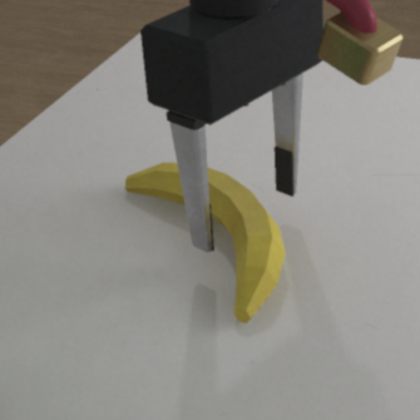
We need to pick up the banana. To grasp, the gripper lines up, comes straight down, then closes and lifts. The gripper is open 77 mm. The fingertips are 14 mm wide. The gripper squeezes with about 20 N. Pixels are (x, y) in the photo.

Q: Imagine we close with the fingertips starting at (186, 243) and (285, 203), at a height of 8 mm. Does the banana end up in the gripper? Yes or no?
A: Yes
